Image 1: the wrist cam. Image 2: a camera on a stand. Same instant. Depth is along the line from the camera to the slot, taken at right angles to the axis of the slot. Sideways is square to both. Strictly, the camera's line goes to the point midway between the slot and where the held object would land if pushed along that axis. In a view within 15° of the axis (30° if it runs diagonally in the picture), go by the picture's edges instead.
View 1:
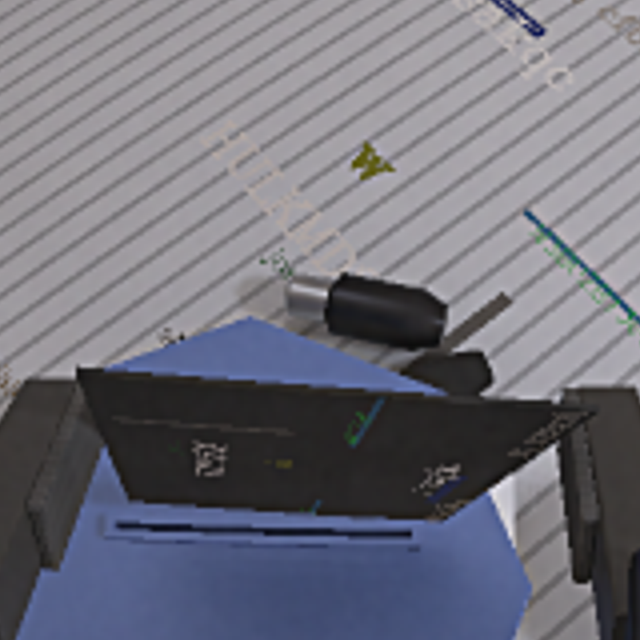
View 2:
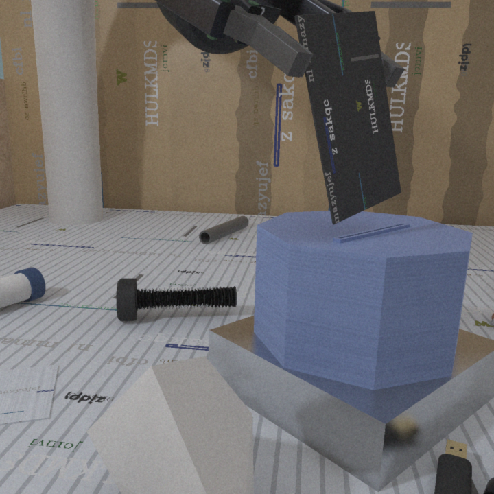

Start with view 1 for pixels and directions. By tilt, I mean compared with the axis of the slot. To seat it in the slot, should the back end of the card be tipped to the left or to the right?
left
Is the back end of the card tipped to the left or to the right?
right
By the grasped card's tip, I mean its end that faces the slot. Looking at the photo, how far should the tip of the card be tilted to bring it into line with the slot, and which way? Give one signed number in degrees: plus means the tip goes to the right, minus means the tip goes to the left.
6°
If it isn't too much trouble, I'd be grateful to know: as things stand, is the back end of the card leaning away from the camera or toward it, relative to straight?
Toward
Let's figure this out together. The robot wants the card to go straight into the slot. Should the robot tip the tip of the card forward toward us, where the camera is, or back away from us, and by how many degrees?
Forward toward us, 13 degrees.
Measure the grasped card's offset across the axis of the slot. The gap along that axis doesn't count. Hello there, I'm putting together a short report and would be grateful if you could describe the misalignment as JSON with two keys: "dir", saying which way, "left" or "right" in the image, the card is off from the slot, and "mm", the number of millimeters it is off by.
{"dir": "right", "mm": 5.7}
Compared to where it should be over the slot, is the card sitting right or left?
right
